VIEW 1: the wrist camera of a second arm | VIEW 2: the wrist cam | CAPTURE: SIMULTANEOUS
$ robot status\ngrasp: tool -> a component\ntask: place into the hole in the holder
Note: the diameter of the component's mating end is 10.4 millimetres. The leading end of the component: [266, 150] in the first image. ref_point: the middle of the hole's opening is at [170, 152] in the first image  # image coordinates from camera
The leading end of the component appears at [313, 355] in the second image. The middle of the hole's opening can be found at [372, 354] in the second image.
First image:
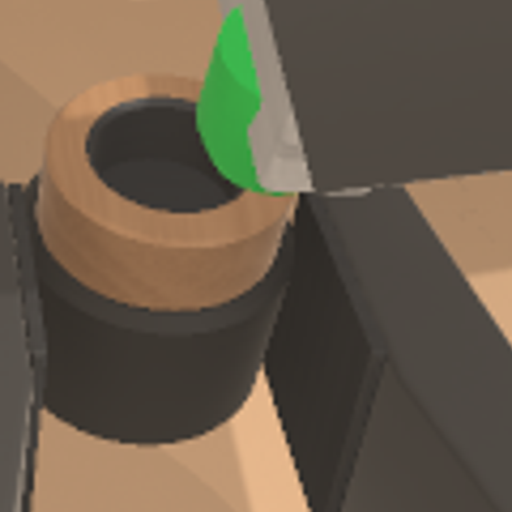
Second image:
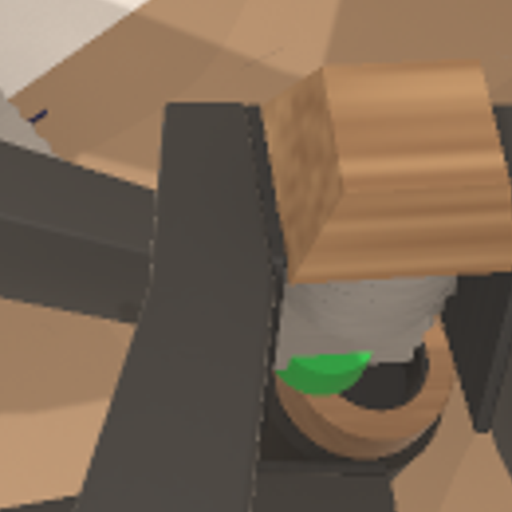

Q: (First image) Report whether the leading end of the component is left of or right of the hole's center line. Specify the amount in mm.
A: Right, 6.4 mm
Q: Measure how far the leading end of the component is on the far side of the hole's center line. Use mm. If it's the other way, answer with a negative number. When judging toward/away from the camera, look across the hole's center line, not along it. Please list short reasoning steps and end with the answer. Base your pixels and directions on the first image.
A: The first image: tip at [266, 150], hole at [170, 152]
The second image: tip at [313, 355], hole at [372, 354]
Let g be the gap along the axis, d the offset away from the first image's camera, and s the offset to the right in the first image
s ≈ 6.4 mm
In the first image it looks 1.3 mm out along the axis: 0.74 g + 0.67 d - 0.03 s = 1.3
In the second image it looks -4.7 mm across the axis (right is positive): 0.91 d + 0.42 s = -4.7
Solving: g = 9.4 mm, d = -8.1 mm
So: -8.1
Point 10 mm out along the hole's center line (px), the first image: [192, 50]
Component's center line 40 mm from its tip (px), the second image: [389, 178]
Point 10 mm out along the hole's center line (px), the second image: [399, 320]
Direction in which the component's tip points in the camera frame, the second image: [-0.02, 0.50, 0.87]
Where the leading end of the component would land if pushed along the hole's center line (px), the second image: [292, 386]
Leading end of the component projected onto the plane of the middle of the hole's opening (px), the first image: [239, 246]
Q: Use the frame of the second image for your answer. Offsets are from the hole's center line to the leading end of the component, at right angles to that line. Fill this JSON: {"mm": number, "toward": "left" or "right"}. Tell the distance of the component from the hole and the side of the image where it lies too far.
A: {"mm": 9.6, "toward": "left"}
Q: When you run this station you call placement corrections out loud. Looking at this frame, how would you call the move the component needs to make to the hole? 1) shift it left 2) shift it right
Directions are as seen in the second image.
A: 2
